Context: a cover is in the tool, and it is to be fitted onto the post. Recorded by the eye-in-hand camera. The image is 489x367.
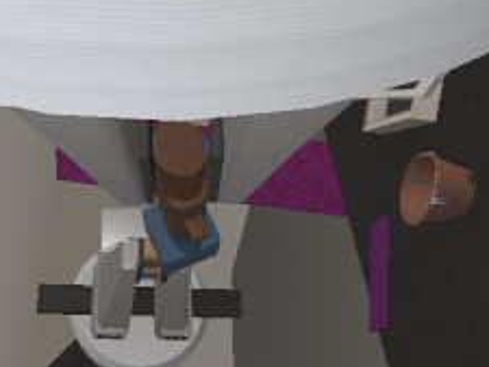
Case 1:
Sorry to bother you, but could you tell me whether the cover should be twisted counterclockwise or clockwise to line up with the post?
Clockwise
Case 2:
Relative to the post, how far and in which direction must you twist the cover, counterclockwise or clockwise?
Twist it 24° clockwise.
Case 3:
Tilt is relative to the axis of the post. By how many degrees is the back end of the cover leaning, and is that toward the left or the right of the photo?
8°, toward the left.
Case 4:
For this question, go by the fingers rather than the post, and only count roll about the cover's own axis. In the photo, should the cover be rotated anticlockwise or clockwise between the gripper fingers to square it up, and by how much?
It should be rotated 23° clockwise between the fingers.
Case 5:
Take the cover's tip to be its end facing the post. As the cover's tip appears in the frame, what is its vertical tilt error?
Tip tilted down
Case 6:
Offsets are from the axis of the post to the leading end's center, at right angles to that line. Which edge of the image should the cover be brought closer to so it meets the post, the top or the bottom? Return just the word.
top
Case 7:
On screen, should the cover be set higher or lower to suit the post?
higher
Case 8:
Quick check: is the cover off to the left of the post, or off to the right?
It's off to the right.
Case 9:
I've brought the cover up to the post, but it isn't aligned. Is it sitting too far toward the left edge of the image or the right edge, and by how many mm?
The right edge, 4.3 mm
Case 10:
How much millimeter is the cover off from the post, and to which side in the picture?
4.3 mm to the right
